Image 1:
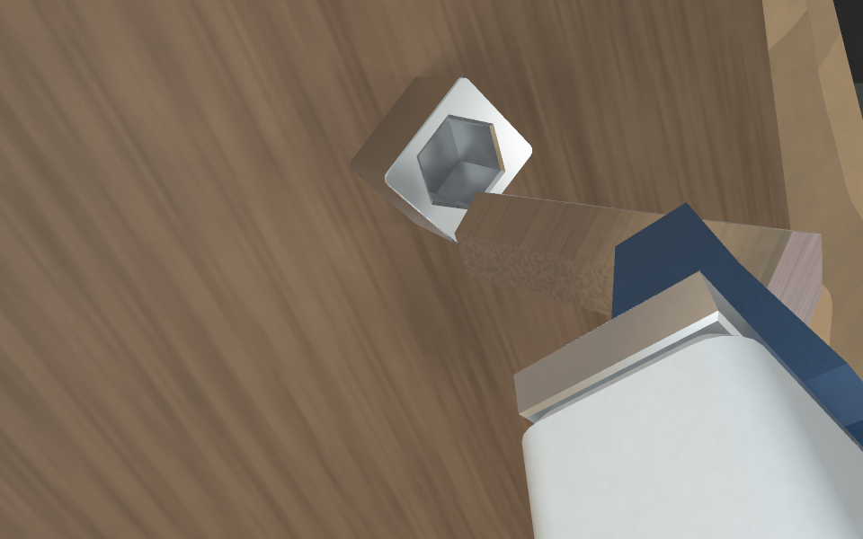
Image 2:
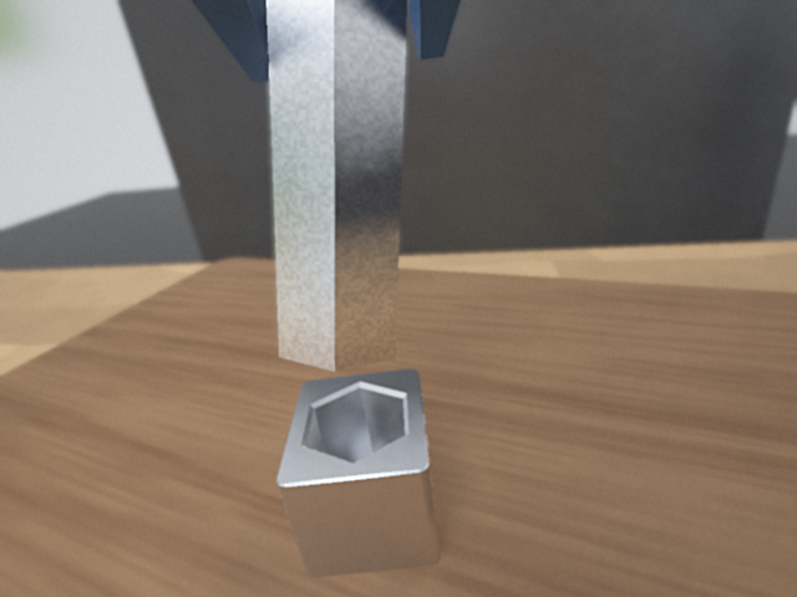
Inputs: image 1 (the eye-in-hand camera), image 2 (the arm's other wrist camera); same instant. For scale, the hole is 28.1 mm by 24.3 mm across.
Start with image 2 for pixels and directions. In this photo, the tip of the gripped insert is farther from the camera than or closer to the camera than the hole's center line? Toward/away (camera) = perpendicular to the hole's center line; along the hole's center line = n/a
Closer
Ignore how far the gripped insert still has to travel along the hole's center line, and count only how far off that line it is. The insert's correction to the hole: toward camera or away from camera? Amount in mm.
Away from camera, 16.0 mm.
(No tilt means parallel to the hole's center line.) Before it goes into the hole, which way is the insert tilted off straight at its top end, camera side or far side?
Far side
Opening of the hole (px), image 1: (462, 164)
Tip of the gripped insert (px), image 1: (489, 234)
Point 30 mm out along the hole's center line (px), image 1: (517, 177)
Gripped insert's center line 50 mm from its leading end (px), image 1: (671, 270)
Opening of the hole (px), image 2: (356, 418)
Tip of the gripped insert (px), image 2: (340, 345)
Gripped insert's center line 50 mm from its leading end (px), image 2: (340, 63)
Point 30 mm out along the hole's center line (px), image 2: (335, 315)
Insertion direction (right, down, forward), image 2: [0.12, 0.89, 0.44]
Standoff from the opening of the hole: 31.5 mm
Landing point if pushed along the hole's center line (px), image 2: (365, 464)
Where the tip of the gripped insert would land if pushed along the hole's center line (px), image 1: (437, 212)
